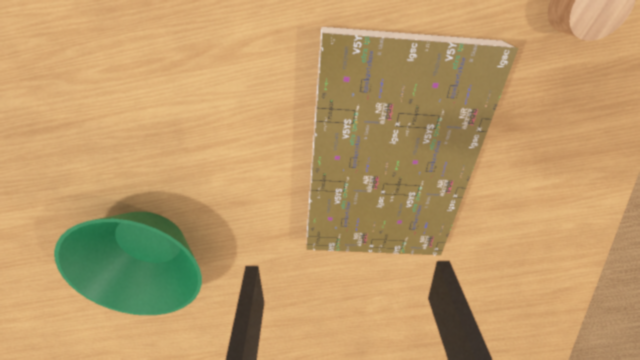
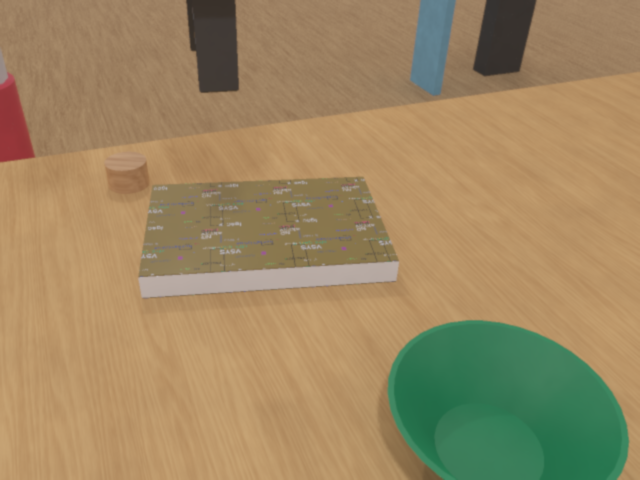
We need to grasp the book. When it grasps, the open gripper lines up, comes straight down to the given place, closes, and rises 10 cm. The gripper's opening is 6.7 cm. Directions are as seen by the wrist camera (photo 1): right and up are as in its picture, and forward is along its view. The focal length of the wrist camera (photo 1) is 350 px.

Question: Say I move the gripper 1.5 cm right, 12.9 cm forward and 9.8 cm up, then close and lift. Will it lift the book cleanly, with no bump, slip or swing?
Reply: No

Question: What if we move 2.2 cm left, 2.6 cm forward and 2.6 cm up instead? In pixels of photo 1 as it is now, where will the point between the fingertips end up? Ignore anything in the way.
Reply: [295, 210]

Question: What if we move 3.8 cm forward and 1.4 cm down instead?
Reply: [340, 285]

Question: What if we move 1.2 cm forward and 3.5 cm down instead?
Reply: [344, 352]

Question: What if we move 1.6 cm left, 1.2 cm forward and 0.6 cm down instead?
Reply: [306, 286]

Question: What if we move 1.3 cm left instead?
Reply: [313, 280]

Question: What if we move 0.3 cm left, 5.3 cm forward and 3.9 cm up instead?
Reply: [333, 181]

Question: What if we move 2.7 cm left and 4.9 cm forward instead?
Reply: [290, 254]

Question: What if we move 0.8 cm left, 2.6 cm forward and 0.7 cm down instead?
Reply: [325, 279]
